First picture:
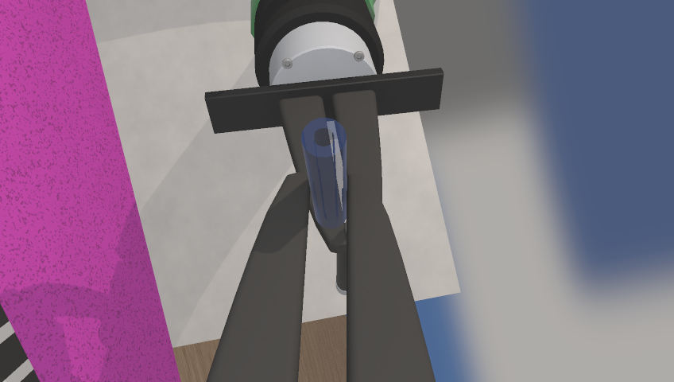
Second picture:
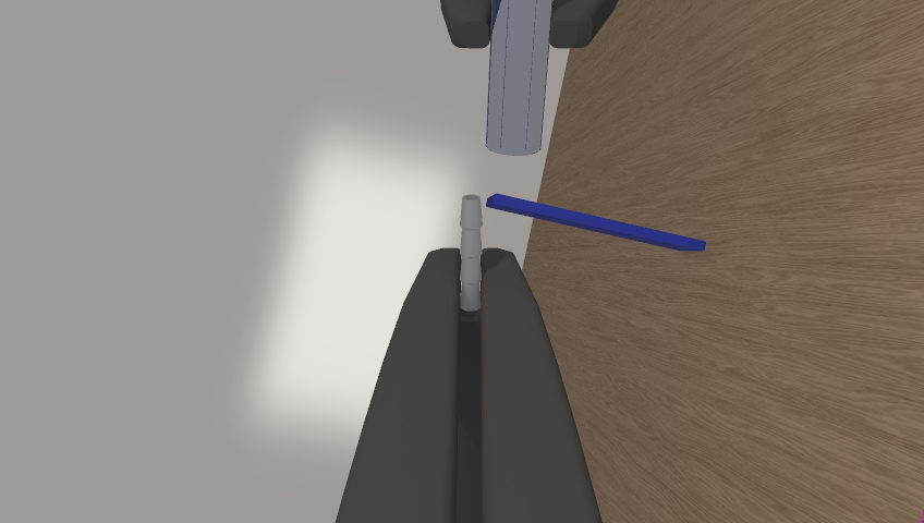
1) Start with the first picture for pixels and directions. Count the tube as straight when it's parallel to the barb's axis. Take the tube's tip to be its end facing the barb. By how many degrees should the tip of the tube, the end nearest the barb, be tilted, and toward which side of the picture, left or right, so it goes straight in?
2° to the left
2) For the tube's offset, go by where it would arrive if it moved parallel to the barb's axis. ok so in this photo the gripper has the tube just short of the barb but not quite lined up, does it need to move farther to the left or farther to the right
farther to the right
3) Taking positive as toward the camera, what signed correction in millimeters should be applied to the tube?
-4.2 mm
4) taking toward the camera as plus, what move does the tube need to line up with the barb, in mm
-4.2 mm
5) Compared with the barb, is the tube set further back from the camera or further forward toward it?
Further forward
